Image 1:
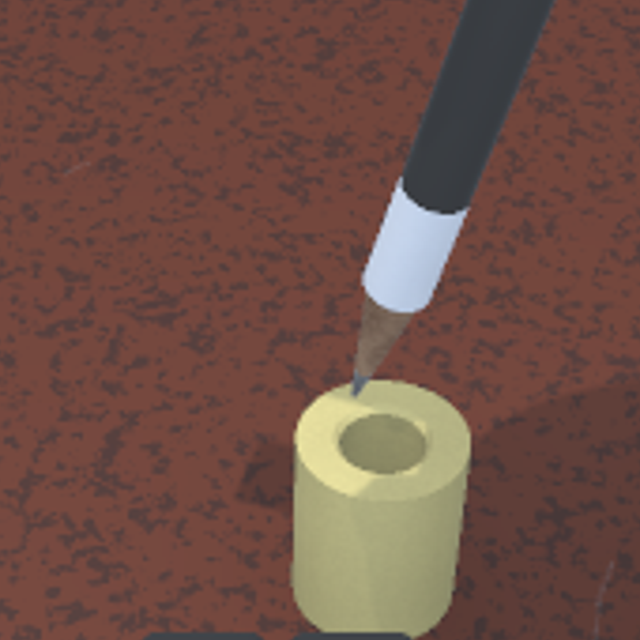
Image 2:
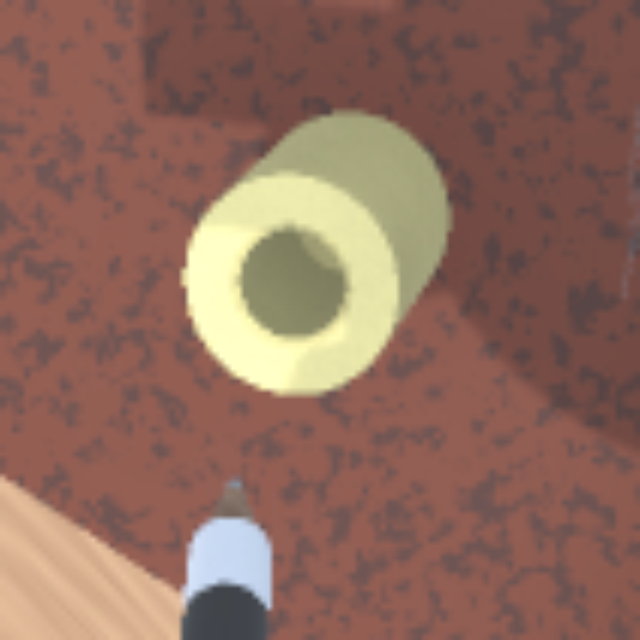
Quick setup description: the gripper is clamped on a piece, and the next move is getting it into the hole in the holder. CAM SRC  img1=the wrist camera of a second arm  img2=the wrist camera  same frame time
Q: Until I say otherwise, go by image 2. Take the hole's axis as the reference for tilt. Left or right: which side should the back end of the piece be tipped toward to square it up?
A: Left
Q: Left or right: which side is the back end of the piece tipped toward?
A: Right
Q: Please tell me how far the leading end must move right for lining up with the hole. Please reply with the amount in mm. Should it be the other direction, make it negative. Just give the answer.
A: 0.6
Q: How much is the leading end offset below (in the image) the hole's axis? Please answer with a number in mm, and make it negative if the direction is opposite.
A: 13.1
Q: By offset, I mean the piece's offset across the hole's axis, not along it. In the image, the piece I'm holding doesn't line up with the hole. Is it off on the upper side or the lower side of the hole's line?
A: lower
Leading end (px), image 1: [354, 395]
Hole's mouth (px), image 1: [383, 438]
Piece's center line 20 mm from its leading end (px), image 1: [406, 263]
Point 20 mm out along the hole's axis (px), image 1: [393, 310]
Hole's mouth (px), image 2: [290, 287]
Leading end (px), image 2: [235, 480]
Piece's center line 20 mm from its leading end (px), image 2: [229, 571]
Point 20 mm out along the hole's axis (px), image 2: [236, 350]
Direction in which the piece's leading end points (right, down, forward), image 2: [0.04, -0.53, 0.85]
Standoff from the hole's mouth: 18.1 mm
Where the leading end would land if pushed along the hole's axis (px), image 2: [282, 416]
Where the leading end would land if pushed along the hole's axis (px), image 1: [347, 510]
